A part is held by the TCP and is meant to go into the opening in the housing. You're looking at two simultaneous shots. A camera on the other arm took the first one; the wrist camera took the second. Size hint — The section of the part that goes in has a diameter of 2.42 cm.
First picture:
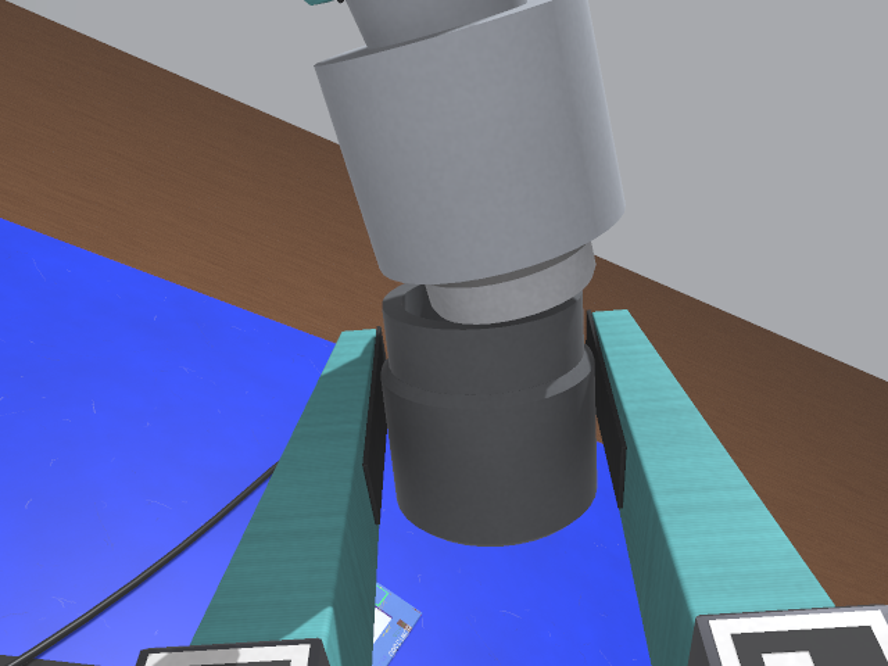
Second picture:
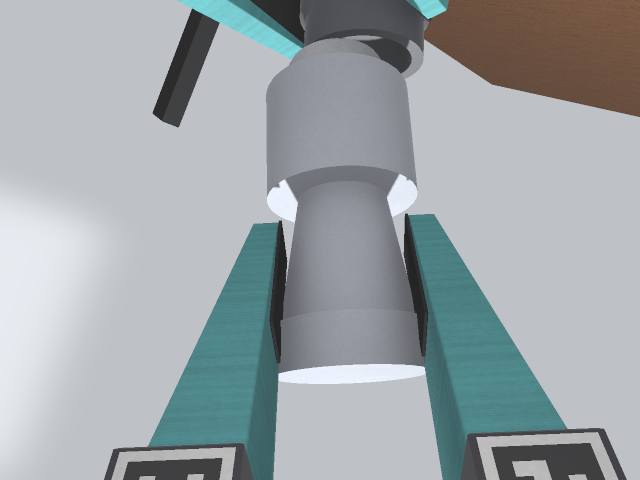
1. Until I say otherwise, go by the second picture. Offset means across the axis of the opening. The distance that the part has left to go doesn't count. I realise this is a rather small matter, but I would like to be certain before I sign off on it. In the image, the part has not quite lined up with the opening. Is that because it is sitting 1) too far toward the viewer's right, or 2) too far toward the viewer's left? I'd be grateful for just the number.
2

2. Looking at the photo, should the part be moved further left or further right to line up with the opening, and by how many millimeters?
Further right, 7 mm

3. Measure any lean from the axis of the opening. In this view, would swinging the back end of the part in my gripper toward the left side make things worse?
No

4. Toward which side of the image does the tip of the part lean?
Left

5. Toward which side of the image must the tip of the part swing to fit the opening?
Right

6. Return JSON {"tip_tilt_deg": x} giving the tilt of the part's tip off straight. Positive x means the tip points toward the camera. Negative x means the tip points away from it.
{"tip_tilt_deg": -10}

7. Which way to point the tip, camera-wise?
Toward the camera.
